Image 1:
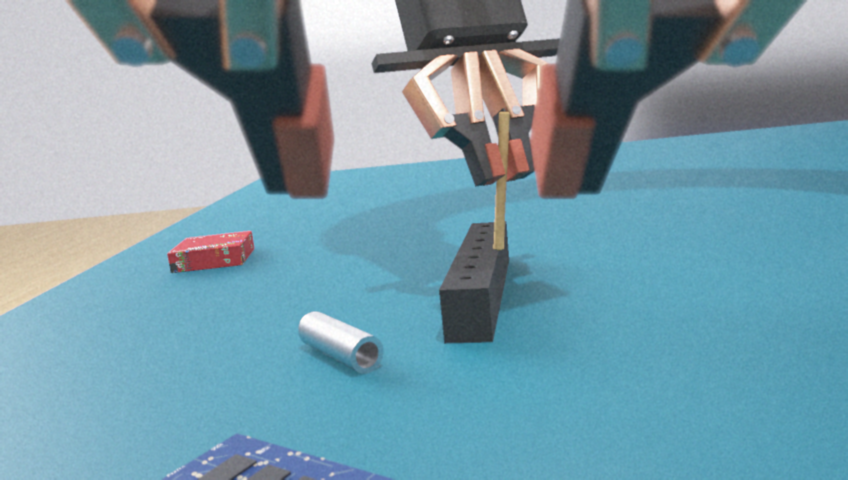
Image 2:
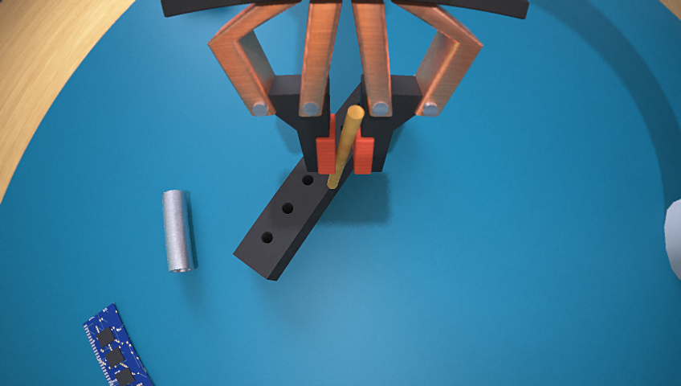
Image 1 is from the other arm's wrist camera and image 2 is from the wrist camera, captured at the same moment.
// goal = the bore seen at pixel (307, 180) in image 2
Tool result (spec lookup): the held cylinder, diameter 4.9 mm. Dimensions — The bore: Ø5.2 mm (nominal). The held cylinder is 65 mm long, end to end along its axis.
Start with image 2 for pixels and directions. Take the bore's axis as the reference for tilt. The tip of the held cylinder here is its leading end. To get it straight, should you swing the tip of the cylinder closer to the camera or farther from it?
closer
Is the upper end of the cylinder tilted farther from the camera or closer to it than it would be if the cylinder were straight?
closer
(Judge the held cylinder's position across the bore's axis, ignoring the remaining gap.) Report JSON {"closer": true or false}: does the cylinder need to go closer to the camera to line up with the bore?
{"closer": false}
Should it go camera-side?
No.
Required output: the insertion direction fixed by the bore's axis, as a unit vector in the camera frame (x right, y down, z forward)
[0.00, 0.31, 0.95]
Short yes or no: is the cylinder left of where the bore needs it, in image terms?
No
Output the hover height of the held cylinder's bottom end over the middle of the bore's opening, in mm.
2.0 mm
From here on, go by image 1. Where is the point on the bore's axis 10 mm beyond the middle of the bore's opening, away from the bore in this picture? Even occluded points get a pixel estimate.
(472, 236)
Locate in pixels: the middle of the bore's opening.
(474, 256)
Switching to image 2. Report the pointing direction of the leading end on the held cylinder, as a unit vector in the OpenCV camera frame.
[-0.13, 0.30, 0.95]
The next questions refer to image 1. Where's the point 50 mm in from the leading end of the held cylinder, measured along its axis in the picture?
(502, 144)
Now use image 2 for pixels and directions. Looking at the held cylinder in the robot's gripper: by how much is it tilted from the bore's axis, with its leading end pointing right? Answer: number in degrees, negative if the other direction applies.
-7
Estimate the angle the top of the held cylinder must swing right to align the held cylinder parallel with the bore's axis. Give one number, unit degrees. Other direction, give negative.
-7
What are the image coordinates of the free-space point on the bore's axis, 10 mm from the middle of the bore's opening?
(305, 172)
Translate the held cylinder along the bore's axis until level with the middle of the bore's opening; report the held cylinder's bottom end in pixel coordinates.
(332, 186)
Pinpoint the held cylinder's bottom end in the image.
(332, 184)
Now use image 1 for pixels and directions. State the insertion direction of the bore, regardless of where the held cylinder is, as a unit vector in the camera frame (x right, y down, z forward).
[0.10, 0.97, 0.22]
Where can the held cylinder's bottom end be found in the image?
(498, 249)
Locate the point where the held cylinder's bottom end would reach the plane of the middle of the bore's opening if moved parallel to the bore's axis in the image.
(498, 253)
